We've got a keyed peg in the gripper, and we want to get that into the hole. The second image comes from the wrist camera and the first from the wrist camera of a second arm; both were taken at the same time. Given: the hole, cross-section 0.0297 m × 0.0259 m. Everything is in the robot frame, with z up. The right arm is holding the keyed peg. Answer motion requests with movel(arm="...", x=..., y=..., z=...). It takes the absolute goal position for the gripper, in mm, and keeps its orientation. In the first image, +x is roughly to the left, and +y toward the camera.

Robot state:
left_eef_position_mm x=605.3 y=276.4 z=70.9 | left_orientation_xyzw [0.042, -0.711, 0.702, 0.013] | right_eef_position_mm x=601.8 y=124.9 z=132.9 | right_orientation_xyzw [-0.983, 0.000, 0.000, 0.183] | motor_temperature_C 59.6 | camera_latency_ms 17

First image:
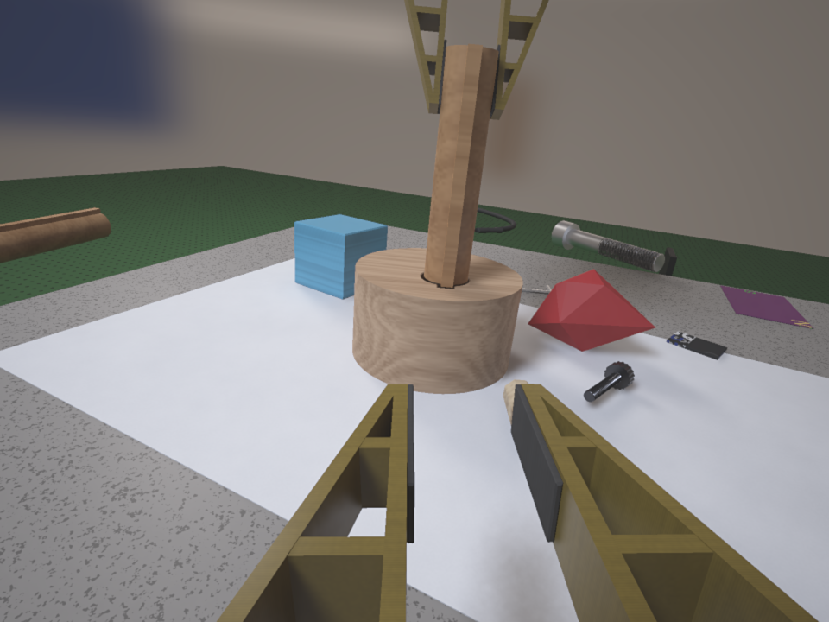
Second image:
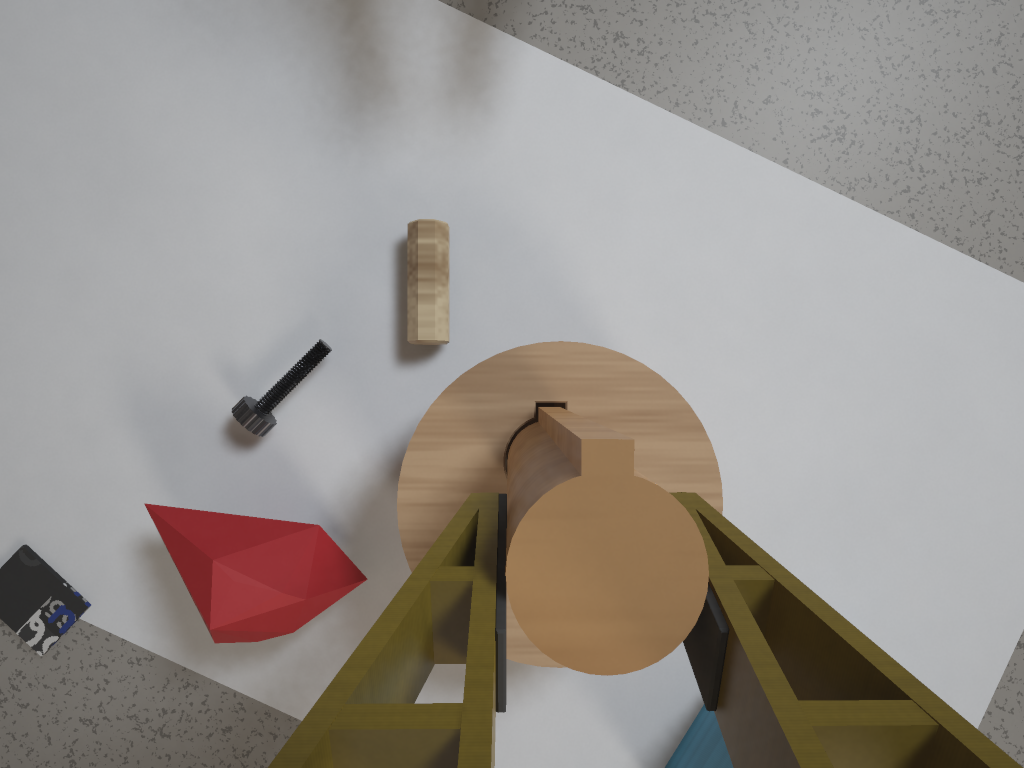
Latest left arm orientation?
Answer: [0.042, -0.711, 0.702, 0.013]

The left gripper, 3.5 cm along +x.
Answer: movel(arm="left", x=640.3, y=276.4, z=70.9)
